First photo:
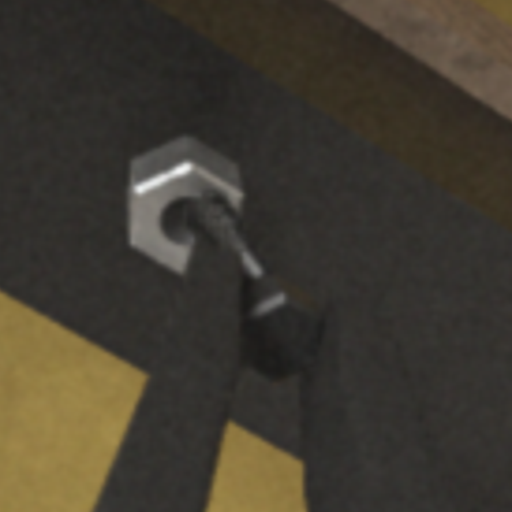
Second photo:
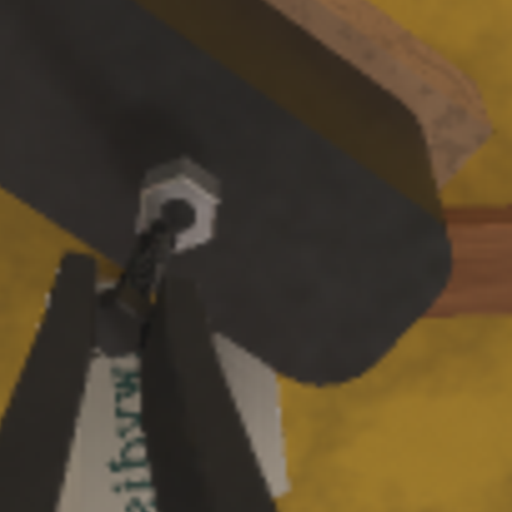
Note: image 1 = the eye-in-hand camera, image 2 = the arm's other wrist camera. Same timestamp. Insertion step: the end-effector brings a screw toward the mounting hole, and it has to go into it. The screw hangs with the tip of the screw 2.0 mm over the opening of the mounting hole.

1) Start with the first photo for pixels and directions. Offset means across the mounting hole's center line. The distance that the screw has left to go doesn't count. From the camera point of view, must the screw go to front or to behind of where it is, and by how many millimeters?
To behind, 1.6 mm

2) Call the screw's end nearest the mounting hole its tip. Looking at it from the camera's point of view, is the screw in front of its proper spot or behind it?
front

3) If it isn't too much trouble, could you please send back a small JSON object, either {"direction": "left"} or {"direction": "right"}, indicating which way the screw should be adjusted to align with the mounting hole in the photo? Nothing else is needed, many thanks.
{"direction": "left"}

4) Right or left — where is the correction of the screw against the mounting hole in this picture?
Left
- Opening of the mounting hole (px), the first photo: [186, 221]
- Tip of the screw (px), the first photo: [208, 211]
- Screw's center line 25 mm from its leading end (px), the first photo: [269, 323]
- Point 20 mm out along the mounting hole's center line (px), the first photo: [198, 312]
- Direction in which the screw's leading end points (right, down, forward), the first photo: [-0.27, -0.43, 0.86]
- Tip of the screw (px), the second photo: [161, 233]
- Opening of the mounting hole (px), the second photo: [177, 216]
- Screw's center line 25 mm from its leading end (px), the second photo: [120, 317]
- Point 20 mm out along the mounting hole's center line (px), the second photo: [169, 280]
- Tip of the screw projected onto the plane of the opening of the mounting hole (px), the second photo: [162, 227]
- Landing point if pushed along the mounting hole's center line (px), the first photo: [207, 203]

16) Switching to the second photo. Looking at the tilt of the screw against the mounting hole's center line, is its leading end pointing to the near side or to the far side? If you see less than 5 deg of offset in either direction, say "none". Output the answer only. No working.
none

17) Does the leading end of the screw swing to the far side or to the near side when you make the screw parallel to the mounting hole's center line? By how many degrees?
Far side, 1 deg
